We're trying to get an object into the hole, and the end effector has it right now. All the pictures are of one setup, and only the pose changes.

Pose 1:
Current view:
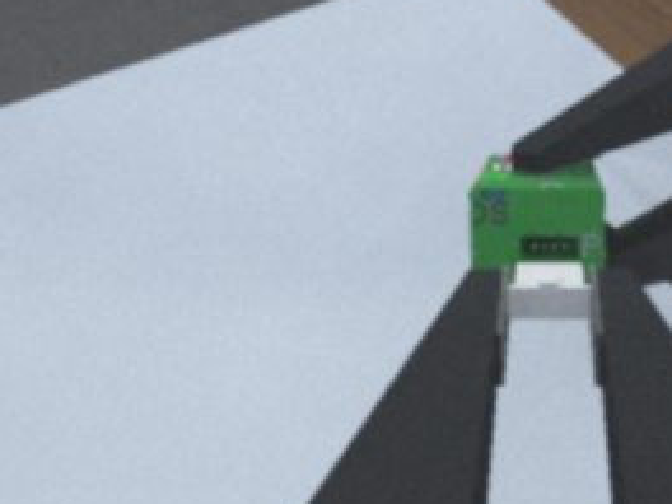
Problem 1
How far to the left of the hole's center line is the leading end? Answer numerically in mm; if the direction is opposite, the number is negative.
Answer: 0
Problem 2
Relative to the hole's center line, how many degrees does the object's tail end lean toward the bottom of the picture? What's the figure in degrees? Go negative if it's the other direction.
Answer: 0

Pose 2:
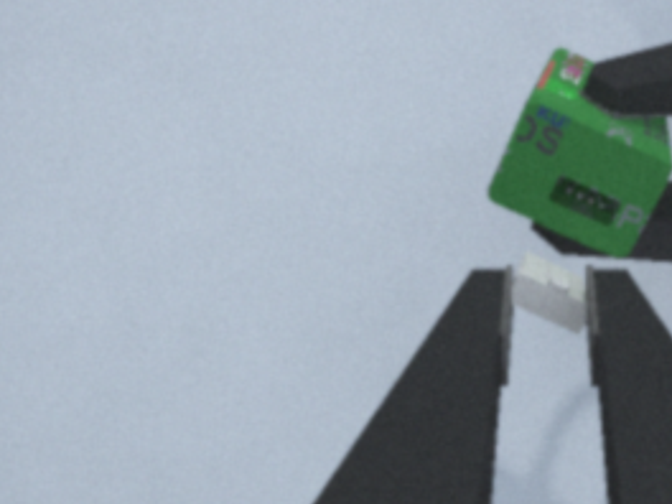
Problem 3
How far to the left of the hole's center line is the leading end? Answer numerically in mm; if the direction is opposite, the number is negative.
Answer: 3
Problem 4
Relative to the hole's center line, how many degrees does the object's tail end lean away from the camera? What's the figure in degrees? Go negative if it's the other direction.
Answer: -10

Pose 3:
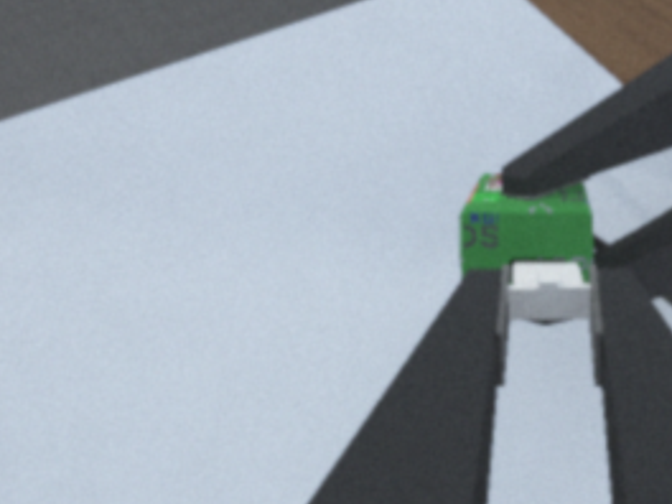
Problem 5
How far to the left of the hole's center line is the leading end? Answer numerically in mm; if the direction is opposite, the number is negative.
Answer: -2
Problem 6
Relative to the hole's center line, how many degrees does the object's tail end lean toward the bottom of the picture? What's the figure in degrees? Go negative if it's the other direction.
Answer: 0

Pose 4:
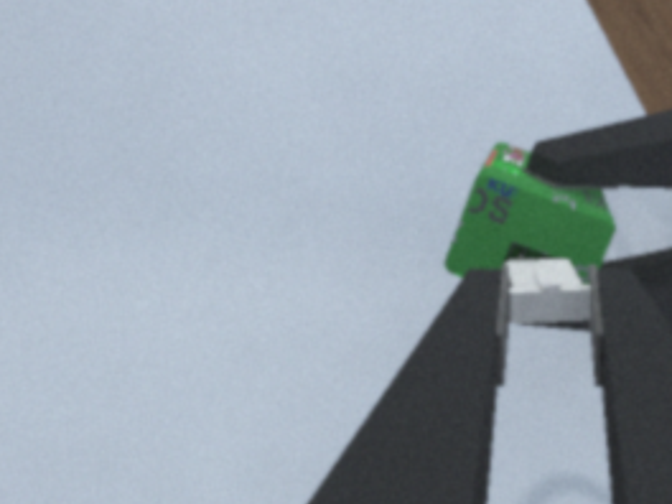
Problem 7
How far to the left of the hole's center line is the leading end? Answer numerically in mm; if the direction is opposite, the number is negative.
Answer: 0
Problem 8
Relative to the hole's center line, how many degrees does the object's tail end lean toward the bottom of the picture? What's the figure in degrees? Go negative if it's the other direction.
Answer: 3

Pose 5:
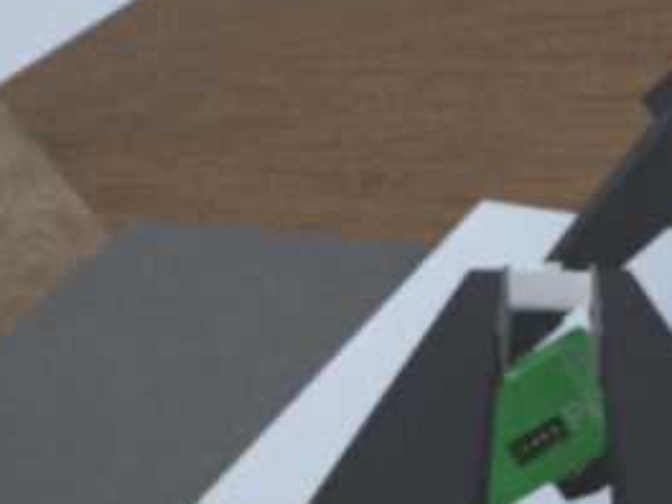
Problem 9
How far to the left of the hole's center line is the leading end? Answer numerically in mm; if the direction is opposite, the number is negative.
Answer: -1
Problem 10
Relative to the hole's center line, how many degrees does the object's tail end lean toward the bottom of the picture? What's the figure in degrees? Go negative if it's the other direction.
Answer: -8

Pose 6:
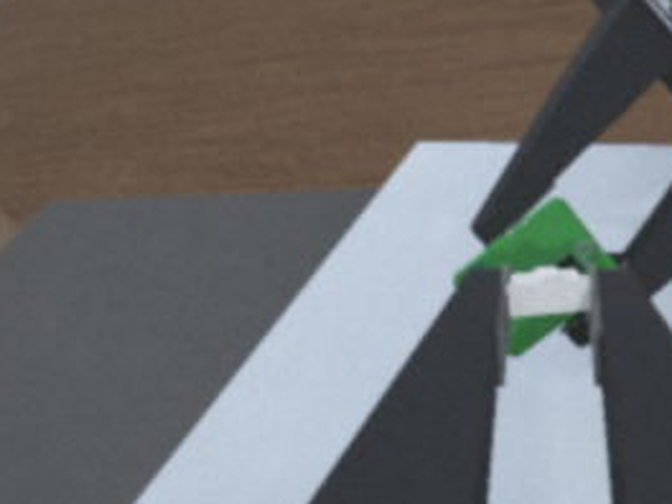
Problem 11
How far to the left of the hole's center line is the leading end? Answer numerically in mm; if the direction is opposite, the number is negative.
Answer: 1
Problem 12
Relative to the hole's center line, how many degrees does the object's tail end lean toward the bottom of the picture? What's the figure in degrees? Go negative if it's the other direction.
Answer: 2

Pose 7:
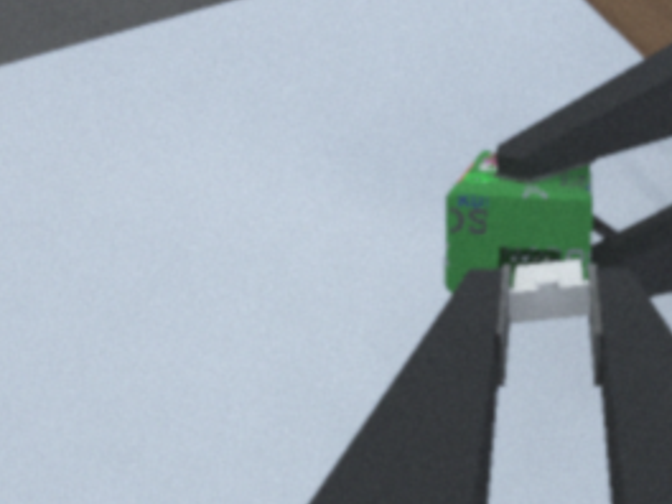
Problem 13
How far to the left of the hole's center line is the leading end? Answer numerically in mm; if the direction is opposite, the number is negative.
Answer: -4
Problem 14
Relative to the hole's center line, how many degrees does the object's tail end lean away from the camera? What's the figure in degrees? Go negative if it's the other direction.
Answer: -2
